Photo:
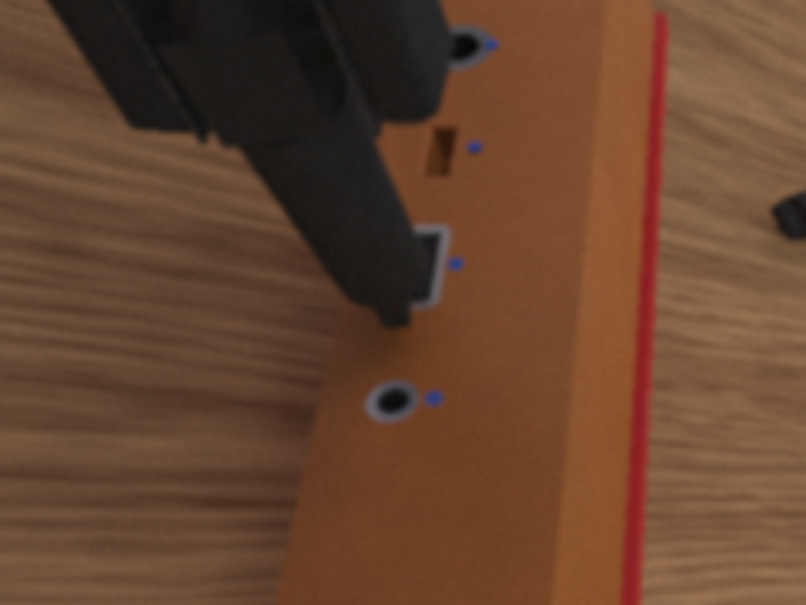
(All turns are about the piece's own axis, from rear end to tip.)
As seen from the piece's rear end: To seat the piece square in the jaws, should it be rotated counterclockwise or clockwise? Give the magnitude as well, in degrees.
clockwise, 7°
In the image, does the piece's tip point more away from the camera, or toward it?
away
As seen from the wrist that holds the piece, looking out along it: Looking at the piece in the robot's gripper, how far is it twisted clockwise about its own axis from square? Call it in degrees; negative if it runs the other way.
-7
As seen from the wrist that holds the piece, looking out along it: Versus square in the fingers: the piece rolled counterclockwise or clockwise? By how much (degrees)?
counterclockwise, 7°
